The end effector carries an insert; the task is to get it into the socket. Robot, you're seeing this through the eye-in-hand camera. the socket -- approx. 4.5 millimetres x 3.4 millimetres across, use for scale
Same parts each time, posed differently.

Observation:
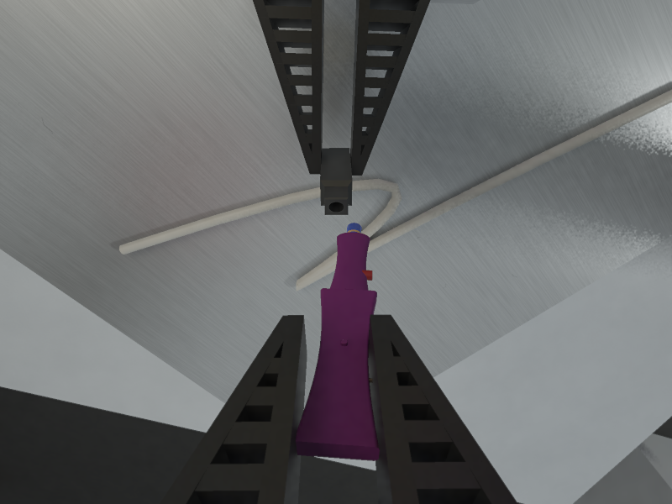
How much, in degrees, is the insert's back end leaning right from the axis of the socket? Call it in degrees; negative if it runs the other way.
-5
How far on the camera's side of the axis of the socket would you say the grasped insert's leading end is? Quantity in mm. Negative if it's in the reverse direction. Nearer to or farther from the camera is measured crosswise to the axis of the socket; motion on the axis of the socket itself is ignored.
-4
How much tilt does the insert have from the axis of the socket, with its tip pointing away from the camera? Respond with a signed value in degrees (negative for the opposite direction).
3
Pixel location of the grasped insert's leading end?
[354, 227]

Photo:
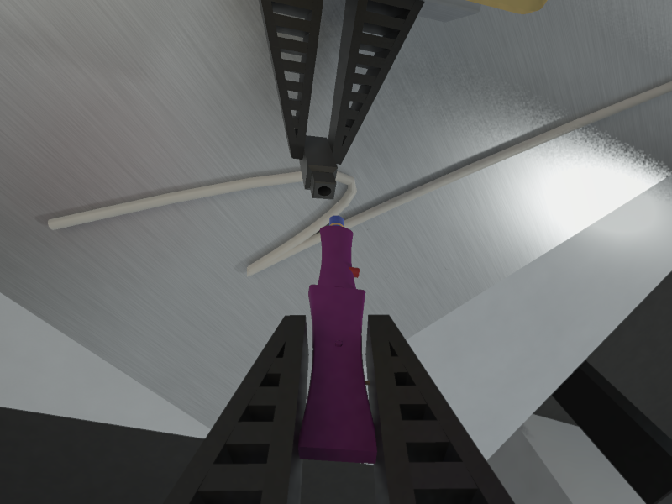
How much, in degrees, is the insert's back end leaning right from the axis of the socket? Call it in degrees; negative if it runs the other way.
-8
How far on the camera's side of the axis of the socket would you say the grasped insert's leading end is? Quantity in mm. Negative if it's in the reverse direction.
-2
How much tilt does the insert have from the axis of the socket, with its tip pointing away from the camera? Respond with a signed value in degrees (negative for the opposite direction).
3
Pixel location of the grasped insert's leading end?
[336, 219]

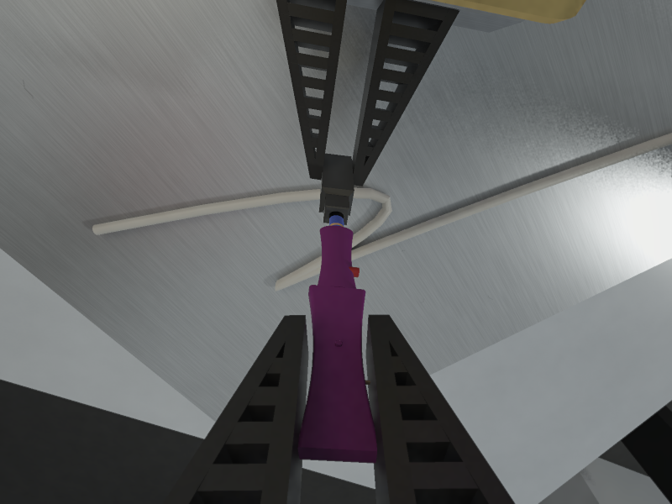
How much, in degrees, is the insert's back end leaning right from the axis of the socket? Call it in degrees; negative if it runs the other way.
0
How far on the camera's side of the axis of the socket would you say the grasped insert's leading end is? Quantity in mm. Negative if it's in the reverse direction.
0
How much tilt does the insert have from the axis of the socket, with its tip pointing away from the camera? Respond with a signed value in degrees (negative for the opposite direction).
0
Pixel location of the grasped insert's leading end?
[336, 219]

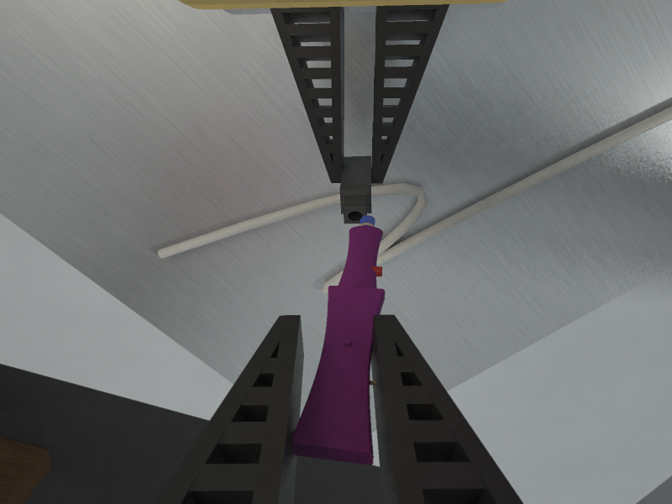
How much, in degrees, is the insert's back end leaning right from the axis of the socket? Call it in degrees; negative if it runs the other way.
-5
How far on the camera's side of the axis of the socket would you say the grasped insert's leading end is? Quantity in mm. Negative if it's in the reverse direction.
3
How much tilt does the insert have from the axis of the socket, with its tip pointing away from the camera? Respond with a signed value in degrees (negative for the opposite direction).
0
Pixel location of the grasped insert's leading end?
[368, 219]

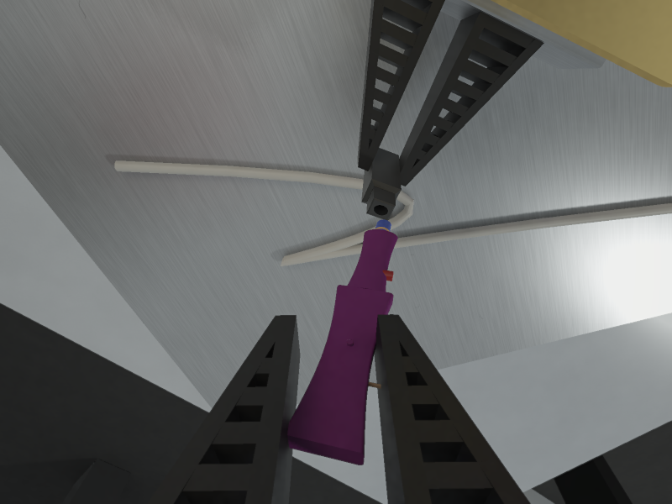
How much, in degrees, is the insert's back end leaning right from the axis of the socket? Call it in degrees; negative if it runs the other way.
-8
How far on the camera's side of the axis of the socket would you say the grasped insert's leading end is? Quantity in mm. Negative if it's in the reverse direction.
0
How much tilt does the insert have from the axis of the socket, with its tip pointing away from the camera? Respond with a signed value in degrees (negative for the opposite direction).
3
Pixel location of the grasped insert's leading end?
[384, 224]

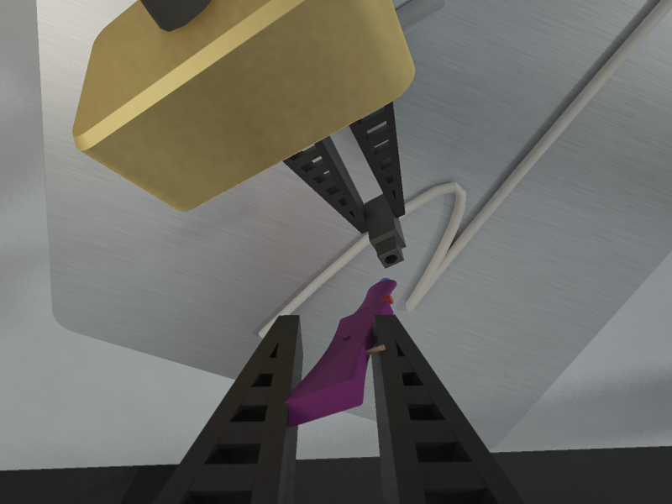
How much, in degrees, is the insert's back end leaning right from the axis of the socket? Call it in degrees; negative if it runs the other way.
-9
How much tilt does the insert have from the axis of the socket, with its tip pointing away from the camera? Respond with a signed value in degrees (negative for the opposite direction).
28
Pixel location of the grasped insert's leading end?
[384, 282]

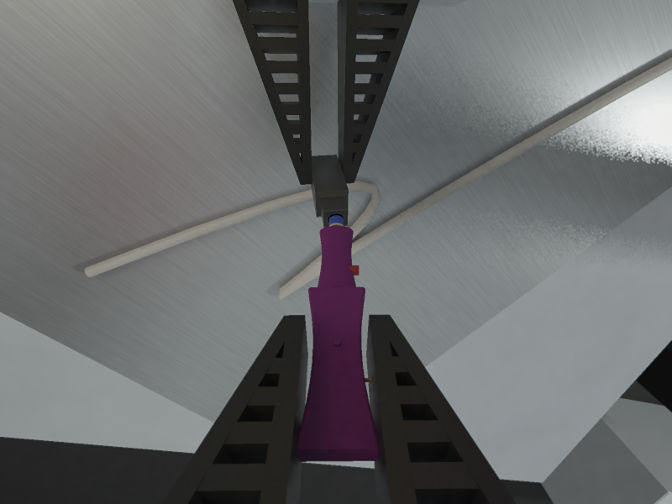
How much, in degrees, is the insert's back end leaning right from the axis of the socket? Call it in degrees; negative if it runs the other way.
-7
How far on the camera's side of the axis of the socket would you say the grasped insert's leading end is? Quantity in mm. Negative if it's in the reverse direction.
0
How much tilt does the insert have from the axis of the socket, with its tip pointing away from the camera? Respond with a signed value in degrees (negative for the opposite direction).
2
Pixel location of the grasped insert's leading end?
[336, 219]
